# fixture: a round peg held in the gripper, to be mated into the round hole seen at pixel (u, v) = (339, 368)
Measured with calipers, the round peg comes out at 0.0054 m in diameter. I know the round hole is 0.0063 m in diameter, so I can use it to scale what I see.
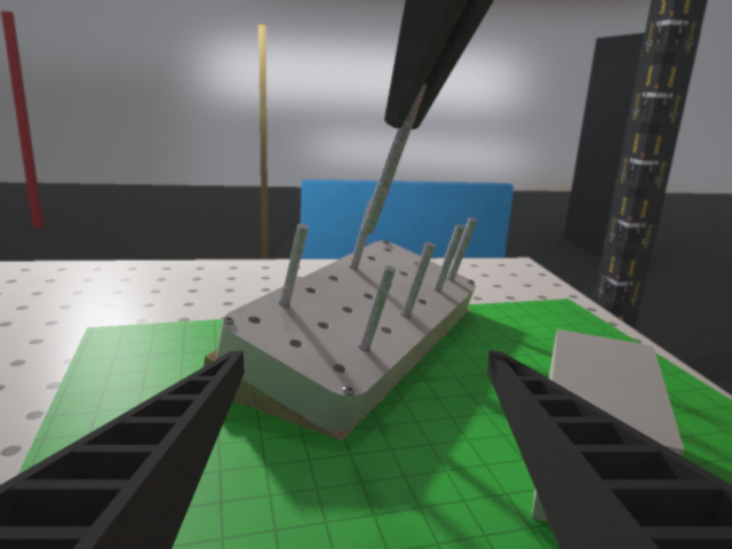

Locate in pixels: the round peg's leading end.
(367, 230)
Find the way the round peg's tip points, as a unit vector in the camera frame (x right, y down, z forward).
[-0.31, 0.83, 0.46]
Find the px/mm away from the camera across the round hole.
1.2
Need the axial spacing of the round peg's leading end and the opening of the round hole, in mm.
65.0 mm
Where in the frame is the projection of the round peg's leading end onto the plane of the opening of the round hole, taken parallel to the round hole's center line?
(331, 353)
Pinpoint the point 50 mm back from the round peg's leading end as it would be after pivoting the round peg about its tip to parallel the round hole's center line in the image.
(401, 115)
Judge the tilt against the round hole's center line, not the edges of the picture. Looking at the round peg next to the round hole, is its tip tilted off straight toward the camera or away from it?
Its tip is tilted off away from the camera.
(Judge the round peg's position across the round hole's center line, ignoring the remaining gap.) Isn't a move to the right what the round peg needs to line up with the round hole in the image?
Yes
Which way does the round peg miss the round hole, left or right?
left
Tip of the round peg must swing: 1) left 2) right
2
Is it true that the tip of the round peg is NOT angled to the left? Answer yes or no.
no
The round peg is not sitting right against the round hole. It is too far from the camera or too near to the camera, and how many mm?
Too far from the camera, by 9.9 mm.
